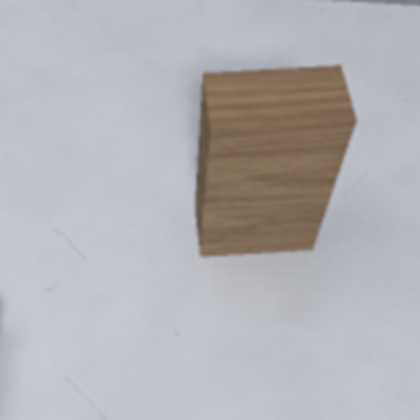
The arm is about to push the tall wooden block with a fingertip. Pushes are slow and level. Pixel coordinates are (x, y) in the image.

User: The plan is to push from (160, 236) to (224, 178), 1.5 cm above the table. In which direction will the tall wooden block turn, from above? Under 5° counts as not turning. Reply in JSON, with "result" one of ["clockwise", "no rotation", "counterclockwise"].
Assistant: {"result": "clockwise"}
